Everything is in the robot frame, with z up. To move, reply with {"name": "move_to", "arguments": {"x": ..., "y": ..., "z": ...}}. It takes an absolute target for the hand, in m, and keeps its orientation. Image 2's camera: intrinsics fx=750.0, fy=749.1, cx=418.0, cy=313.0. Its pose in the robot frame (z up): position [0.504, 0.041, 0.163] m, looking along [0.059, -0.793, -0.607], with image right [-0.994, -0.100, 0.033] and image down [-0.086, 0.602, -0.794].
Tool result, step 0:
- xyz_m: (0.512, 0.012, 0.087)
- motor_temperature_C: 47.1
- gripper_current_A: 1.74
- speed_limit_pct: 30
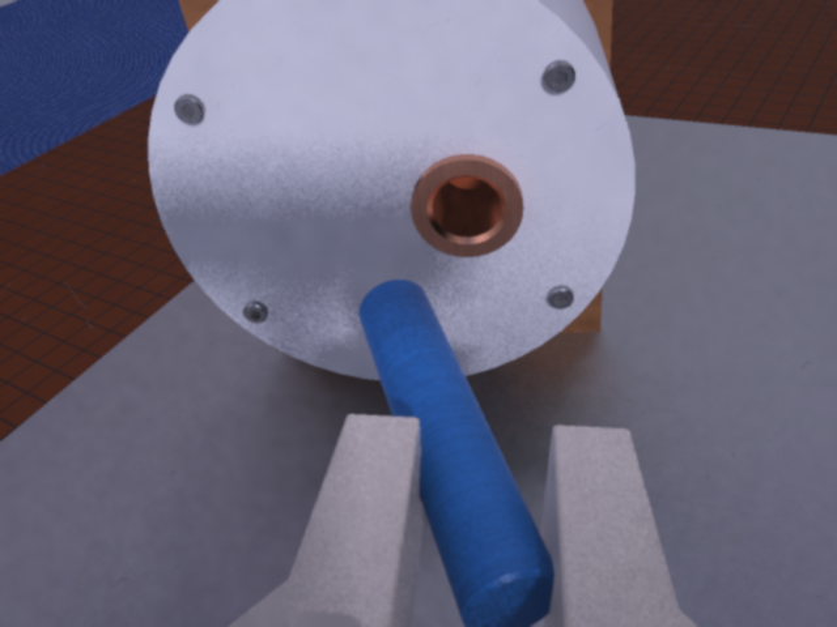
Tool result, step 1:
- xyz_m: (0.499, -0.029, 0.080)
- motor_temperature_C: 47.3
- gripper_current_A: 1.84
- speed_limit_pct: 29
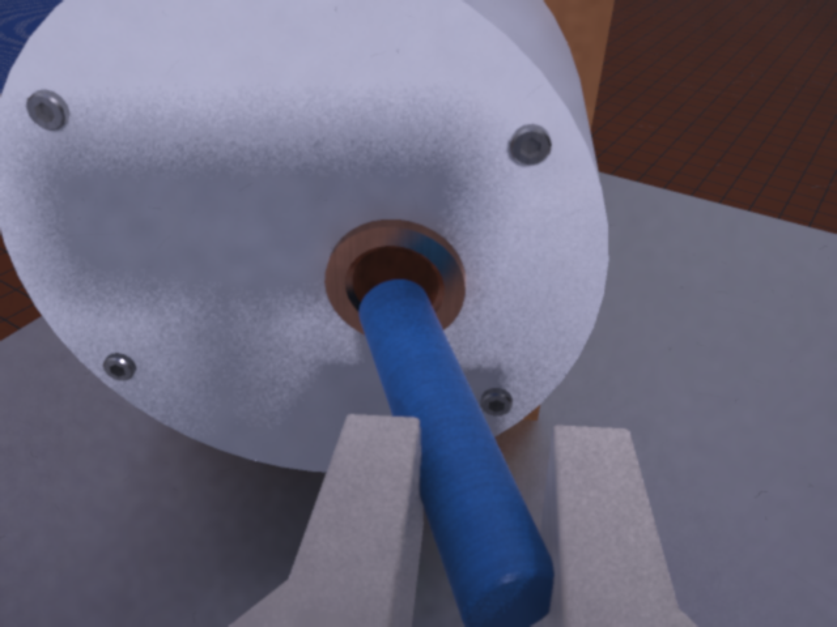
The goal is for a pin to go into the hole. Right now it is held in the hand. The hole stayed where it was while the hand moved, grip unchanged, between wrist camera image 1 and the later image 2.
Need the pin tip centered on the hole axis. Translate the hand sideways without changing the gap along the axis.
{"name": "move_to", "arguments": {"x": 0.499, "y": -0.029, "z": 0.083}}

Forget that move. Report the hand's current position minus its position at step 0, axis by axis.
(-0.013, -0.041, -0.007)

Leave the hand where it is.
{"name": "move_to", "arguments": {"x": 0.499, "y": -0.029, "z": 0.080}}

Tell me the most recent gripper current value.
1.84 A
